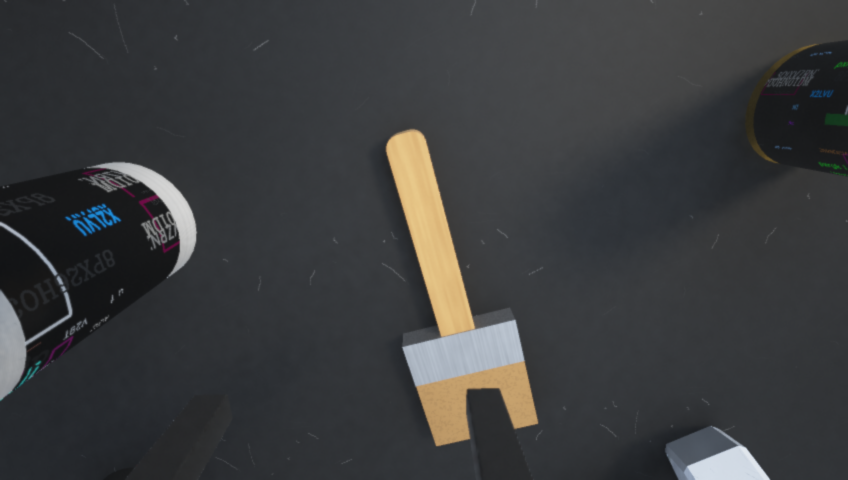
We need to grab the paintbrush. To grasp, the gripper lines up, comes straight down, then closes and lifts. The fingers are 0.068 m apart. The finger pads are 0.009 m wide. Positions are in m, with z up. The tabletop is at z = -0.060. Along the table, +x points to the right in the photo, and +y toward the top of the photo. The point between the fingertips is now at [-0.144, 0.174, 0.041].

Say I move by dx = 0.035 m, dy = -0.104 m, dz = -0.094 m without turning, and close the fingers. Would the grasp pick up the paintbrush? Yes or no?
No
